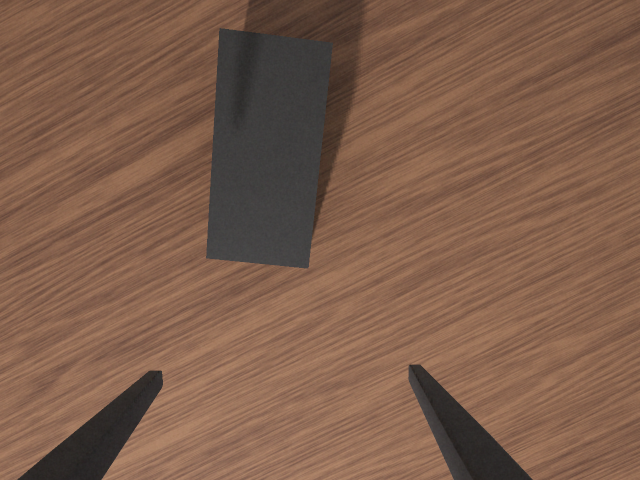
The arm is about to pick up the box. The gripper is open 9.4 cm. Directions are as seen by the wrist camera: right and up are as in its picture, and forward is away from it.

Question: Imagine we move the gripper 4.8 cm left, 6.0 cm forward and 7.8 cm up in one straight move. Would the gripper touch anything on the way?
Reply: Yes.
